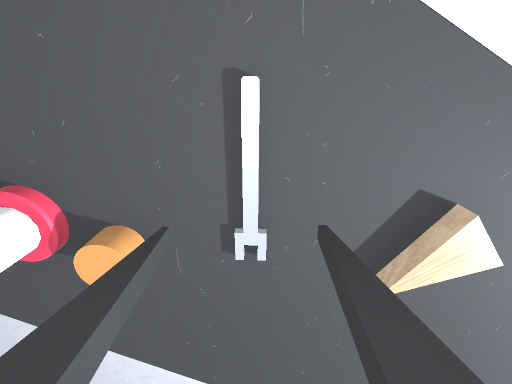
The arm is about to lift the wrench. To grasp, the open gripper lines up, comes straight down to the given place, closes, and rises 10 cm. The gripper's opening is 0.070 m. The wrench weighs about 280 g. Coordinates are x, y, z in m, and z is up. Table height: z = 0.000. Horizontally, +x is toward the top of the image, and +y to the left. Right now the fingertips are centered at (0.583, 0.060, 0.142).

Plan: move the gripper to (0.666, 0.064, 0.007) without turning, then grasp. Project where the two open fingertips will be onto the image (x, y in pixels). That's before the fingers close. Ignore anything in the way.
(208, 65) and (289, 63)

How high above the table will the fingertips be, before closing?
0.007 m

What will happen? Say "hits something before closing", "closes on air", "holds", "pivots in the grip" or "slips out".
closes on air

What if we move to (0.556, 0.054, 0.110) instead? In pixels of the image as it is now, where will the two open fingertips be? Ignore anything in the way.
(203, 240) and (312, 240)

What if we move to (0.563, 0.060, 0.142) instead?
(177, 264) and (314, 264)
